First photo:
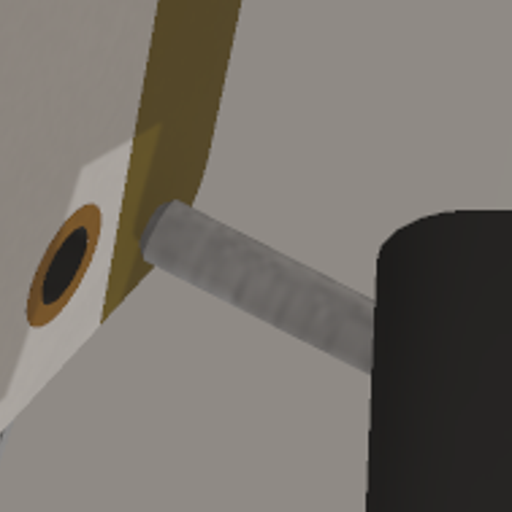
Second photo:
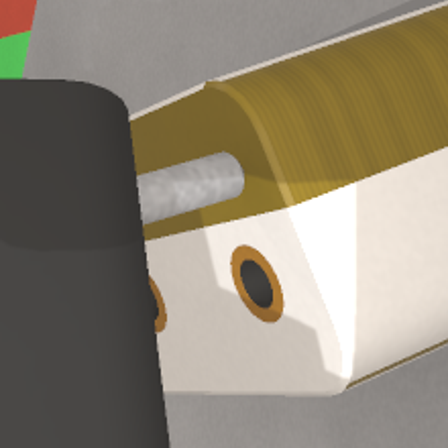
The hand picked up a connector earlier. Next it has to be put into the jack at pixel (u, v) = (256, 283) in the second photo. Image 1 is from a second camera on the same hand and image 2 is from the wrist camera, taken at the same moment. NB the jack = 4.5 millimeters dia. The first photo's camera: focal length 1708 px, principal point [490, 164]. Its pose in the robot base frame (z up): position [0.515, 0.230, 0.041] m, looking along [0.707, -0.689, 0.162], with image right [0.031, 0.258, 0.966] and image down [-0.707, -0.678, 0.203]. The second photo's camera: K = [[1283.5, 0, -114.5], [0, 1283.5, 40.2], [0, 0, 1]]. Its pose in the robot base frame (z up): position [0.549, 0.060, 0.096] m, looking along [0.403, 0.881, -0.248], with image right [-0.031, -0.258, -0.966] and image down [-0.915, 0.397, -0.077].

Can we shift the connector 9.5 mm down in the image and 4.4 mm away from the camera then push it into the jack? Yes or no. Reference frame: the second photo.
No. Tilt the connector's rear end 2.8 degrees down in the image and 6.5 degrees away from the camera, pivoting on its tip. Then make that move, and slide it straight in.
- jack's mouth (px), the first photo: [64, 265]
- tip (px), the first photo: [151, 225]
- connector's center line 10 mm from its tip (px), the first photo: [304, 303]
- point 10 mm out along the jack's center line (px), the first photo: [233, 343]
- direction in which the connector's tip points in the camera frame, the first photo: [-0.89, -0.45, 0.02]
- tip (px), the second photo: [233, 173]
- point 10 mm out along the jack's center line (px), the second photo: [161, 322]
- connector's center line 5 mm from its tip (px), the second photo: [187, 186]
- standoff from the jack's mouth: 0.3 mm
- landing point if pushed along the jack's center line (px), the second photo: [236, 172]
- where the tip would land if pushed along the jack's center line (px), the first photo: [146, 223]

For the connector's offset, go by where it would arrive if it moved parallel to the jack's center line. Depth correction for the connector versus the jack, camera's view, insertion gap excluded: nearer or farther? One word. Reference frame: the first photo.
nearer
